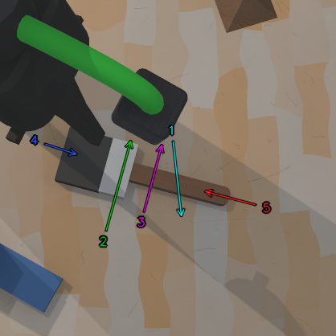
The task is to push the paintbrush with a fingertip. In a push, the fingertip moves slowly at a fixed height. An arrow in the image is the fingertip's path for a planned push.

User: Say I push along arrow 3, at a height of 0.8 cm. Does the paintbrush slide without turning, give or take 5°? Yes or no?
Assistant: No
